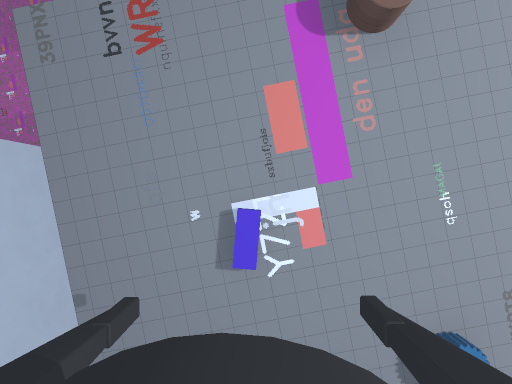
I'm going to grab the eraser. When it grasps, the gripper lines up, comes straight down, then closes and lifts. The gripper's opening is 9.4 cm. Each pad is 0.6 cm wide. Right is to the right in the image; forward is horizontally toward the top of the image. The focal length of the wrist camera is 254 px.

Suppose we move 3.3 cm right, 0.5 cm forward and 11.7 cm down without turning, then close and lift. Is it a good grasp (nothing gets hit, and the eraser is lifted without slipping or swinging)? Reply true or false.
false

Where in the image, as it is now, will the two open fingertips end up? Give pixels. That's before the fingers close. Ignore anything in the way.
(238, 239) and (344, 238)

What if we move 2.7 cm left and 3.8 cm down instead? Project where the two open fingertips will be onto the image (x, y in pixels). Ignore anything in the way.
(123, 275) and (285, 274)

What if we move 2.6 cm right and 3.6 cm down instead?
(214, 277) and (379, 275)

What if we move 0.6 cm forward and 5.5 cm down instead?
(179, 257) and (325, 256)

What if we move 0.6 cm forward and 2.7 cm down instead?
(163, 271) and (339, 270)
